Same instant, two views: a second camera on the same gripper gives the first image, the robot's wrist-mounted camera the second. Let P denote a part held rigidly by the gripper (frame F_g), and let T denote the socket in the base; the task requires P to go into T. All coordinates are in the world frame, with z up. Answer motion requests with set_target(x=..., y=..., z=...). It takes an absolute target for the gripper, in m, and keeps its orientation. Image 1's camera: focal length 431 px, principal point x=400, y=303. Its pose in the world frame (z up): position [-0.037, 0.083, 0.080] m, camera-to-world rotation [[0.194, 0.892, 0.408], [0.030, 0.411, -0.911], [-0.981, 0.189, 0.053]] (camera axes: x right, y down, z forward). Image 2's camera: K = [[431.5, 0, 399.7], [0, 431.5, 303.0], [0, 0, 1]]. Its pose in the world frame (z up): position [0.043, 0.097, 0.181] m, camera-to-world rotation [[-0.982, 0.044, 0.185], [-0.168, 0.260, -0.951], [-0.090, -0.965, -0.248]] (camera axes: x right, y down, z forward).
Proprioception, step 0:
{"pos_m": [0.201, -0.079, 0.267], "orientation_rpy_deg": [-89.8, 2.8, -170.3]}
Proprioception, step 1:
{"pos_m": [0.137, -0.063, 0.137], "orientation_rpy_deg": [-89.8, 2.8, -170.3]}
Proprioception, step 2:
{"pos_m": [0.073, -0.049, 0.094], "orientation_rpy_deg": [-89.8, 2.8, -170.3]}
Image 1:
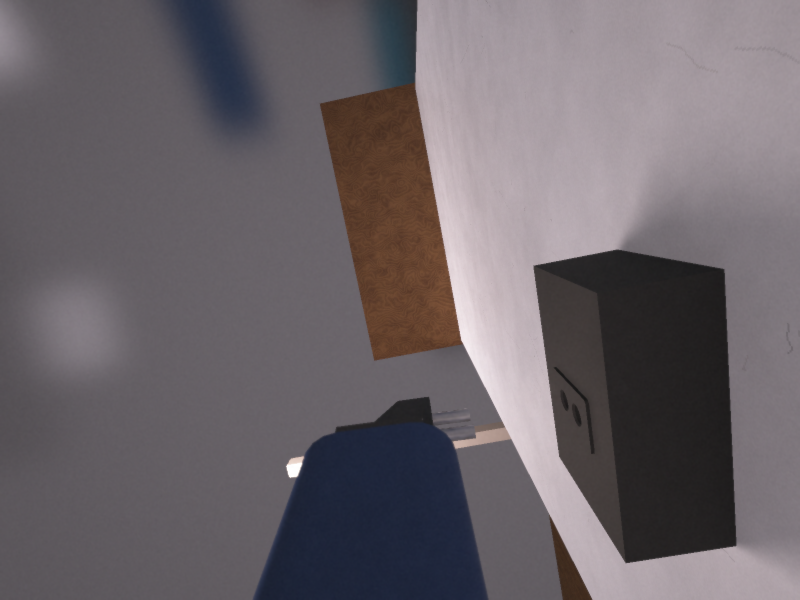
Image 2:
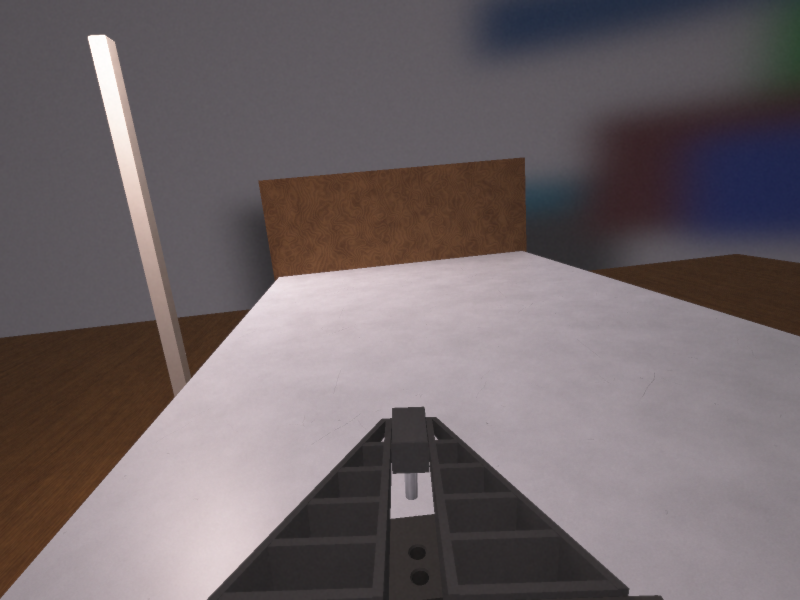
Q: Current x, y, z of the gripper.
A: [0.073, -0.049, 0.094]
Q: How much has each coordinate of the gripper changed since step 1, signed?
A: [-0.064, 0.014, -0.043]
